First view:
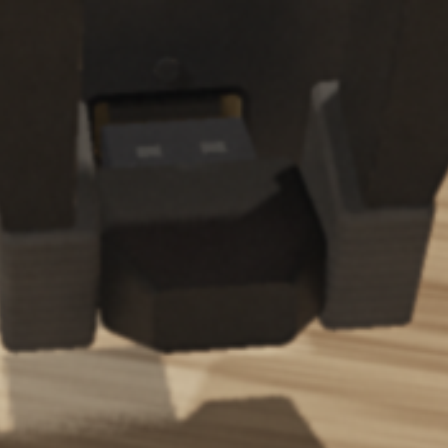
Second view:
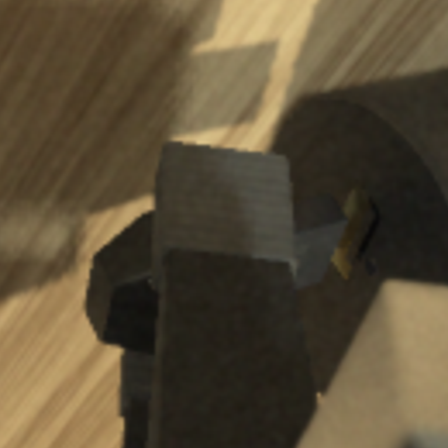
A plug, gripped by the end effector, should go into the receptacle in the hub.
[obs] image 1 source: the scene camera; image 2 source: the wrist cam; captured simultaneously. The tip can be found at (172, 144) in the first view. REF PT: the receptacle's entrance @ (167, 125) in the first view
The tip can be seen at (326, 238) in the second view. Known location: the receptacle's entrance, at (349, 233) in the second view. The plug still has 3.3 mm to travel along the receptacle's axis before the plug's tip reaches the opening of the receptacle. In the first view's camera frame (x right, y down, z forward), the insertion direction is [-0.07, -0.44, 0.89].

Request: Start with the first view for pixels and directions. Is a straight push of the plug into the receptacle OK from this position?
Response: Yes. It's lined up and straight, so push it straight in.
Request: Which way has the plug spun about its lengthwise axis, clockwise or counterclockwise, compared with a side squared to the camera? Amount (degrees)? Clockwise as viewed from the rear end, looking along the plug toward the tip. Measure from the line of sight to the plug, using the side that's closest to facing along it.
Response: 14.7 deg clockwise
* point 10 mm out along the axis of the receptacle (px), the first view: (182, 178)
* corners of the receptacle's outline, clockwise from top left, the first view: (94, 103), (240, 94), (239, 147), (95, 156)
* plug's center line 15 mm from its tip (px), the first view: (197, 226)
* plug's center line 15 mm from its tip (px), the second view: (216, 267)
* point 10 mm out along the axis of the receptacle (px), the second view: (279, 251)
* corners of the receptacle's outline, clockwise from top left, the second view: (354, 183), (376, 214), (345, 280), (325, 250)
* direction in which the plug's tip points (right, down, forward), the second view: [0.90, -0.20, 0.40]
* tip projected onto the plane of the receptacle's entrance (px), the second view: (349, 232)
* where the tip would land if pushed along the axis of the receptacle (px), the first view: (167, 127)
